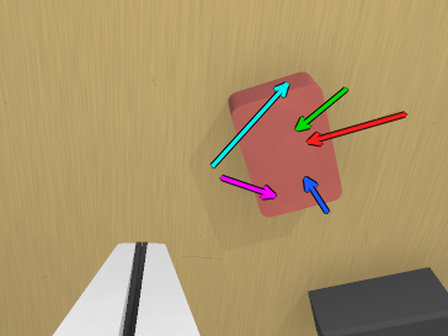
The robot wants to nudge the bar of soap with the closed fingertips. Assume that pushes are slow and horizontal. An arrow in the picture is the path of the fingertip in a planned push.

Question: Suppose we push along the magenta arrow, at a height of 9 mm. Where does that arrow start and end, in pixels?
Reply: From [222, 177] to [273, 195]

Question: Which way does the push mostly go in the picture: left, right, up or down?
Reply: right

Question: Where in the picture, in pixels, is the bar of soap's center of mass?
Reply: [285, 147]

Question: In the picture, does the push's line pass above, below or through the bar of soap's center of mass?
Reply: Below it

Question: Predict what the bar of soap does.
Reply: It slides, and turns counterclockwise by about 25° (seen from above).
